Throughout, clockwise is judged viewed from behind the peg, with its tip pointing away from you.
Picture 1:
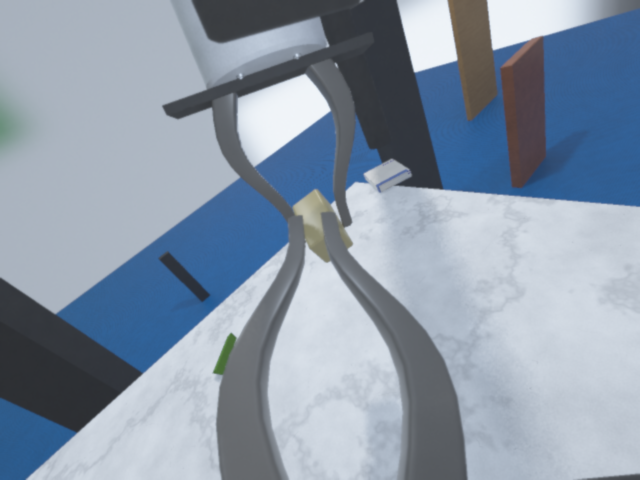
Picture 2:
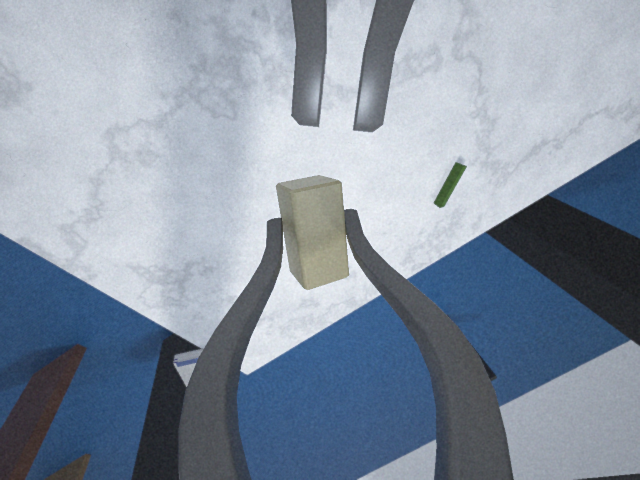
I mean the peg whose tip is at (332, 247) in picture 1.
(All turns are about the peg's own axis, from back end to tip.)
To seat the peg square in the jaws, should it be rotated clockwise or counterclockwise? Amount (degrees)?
21 degrees counterclockwise
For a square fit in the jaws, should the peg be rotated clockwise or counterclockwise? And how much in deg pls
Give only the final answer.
21 degrees counterclockwise
